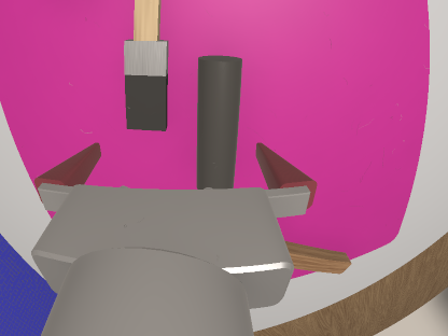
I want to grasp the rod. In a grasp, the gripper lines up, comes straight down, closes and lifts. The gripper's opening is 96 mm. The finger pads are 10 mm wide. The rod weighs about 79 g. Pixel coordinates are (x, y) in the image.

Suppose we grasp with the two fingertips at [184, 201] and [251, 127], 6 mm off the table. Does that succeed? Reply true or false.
false
